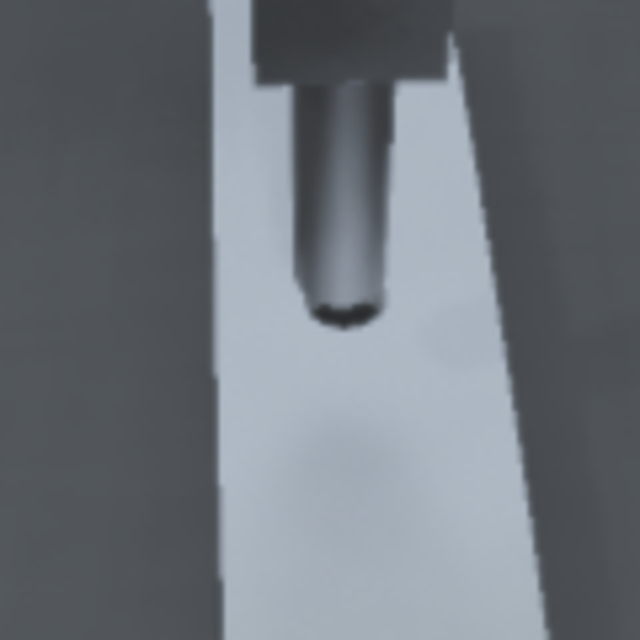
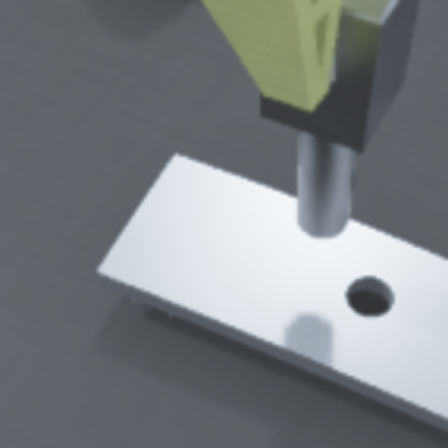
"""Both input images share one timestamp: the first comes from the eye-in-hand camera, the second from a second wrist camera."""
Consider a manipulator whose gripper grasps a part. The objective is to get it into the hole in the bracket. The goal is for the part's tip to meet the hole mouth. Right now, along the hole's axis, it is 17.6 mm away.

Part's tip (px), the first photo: (339, 271)
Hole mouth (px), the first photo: (345, 297)
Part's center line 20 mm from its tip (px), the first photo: (342, 129)
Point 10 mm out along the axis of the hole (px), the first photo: (344, 238)
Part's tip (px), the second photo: (322, 218)
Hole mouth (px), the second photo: (369, 296)
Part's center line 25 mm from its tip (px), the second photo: (330, 130)
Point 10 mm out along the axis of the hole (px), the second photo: (375, 269)
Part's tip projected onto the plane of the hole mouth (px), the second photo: (316, 269)
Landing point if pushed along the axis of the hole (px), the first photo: (342, 377)

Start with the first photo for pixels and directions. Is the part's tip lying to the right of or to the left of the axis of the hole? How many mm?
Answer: 0.6 mm left

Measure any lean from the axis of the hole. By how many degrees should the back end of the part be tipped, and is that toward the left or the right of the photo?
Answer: 2°, toward the left.

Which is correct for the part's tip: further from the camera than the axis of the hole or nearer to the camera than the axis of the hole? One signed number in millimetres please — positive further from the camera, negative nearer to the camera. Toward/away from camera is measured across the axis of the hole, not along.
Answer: -11.9

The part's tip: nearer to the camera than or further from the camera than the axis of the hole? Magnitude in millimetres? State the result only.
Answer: 11.9 mm nearer
